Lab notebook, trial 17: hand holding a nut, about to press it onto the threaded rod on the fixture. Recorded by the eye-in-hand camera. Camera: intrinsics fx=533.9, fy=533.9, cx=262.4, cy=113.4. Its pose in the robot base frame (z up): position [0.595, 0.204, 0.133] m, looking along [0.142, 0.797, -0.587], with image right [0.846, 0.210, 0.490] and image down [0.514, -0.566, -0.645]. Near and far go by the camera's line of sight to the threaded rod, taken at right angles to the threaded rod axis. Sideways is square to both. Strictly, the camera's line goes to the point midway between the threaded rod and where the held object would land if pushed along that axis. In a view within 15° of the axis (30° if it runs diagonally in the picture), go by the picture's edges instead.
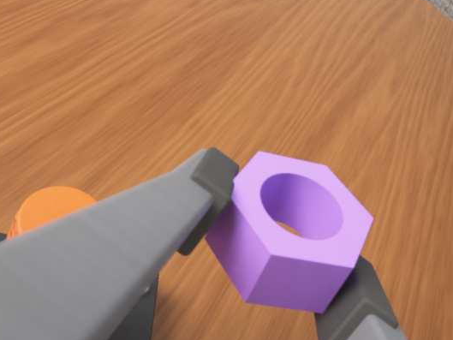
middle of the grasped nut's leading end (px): (276,251)
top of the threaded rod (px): (65,222)
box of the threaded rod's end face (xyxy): [20, 186, 107, 260]
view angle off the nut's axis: 45°
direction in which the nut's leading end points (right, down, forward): [-0.33, 0.78, 0.54]
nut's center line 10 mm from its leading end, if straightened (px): (303,225)
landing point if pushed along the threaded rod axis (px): (265,262)
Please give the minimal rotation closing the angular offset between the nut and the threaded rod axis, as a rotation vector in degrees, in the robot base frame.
[5, 11, 0]
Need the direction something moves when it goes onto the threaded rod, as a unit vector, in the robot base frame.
[0.00, 0.00, -1.00]
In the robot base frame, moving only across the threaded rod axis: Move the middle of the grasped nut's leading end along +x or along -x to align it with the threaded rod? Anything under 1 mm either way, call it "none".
-x
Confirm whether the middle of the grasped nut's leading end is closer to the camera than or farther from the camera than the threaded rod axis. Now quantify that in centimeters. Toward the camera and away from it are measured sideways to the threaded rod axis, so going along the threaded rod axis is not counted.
2.06 cm farther
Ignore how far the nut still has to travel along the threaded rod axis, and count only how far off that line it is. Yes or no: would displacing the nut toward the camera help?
Yes
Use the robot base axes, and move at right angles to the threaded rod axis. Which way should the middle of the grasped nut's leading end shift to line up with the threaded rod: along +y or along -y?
-y
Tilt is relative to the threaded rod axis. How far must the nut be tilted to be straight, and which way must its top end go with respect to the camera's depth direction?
3 degrees, top end toward the camera
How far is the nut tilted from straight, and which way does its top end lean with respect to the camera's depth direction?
3 degrees, top end away from the camera
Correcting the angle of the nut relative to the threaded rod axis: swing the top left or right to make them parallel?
right
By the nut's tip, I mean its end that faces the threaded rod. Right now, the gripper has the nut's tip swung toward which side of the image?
Right
